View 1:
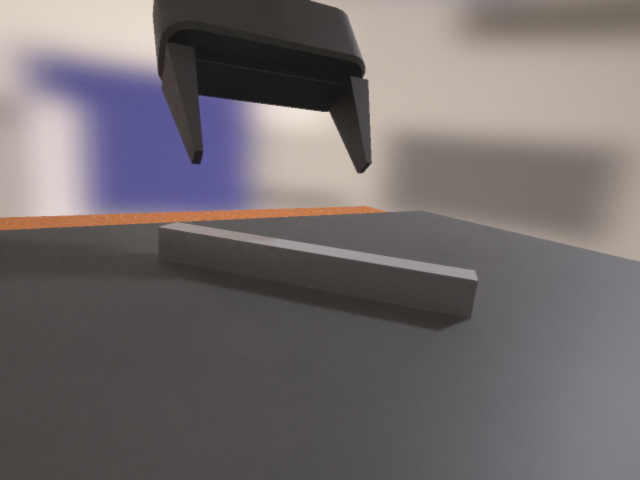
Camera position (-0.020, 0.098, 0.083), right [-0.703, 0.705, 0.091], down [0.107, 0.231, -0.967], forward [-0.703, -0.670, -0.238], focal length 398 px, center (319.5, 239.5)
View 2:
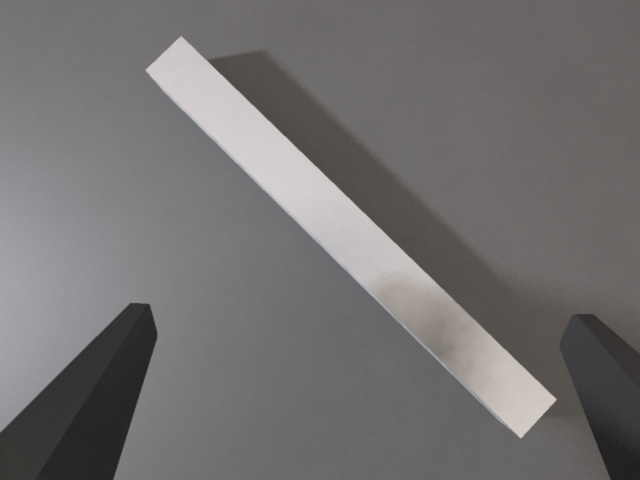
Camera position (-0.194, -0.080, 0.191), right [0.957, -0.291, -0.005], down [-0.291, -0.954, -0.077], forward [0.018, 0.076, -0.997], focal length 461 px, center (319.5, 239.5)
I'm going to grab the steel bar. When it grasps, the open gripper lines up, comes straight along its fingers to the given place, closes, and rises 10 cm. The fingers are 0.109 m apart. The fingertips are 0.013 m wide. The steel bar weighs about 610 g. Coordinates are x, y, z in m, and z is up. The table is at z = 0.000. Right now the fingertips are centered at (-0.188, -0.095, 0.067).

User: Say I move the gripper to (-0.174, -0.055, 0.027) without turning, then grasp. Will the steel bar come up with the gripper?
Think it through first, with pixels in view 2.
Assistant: Open fingertips: (204, 188) and (508, 195)
Their height above the table: 0.027 m
Way in: clear.
Between the pads: nothing. They close 0.003 m short of it.
Answer: No
